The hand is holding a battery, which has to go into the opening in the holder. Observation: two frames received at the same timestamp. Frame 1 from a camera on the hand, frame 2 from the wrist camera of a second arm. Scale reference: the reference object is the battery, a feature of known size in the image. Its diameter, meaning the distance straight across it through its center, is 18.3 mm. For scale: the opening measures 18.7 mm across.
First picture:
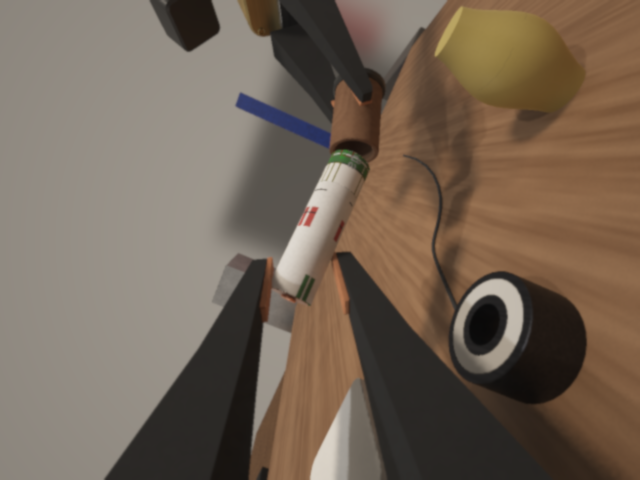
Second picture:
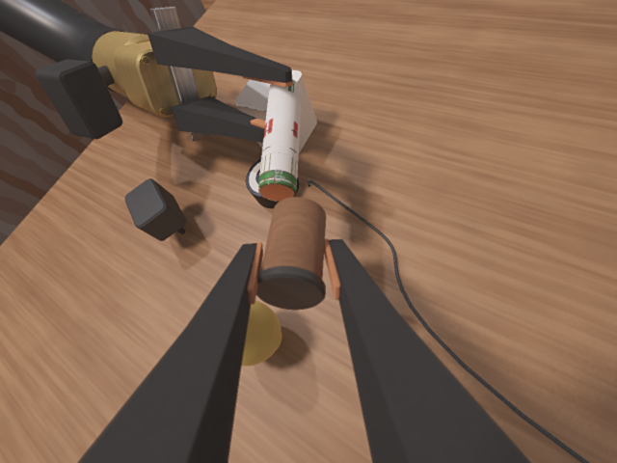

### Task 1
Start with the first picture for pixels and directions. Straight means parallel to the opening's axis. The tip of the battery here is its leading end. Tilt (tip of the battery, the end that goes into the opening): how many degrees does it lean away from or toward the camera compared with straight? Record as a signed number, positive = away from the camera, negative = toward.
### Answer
2°
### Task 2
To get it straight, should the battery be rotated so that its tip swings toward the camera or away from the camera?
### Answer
Toward the camera
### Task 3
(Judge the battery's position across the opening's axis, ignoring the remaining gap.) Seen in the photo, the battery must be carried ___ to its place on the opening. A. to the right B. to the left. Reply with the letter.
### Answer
A
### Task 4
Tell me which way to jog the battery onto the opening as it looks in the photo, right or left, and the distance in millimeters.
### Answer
Right, 1 millimeter
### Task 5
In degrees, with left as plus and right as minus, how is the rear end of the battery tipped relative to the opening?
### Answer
+17°
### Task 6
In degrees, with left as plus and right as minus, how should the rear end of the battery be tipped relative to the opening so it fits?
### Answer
-17°
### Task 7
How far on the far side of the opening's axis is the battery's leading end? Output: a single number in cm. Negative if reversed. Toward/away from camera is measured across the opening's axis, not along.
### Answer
-1.2
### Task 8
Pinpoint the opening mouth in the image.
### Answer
(353,152)
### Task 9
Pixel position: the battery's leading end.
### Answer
(350,162)
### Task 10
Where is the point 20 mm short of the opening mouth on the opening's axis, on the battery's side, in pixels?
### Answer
(350,189)
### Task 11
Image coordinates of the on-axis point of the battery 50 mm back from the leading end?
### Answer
(304,262)
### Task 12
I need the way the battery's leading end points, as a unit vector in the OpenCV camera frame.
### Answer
[0.40, -0.87, 0.28]
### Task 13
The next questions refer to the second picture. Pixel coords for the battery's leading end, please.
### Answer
(277,193)
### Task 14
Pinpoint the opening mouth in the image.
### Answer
(299,215)
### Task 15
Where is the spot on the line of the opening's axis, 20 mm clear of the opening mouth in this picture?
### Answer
(303,185)
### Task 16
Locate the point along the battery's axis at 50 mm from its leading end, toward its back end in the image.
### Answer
(284,111)
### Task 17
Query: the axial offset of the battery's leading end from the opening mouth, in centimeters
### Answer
1.3 cm
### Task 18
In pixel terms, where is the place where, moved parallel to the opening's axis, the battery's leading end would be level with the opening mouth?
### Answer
(273,212)
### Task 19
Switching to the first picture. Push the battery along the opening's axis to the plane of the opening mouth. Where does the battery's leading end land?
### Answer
(352,138)
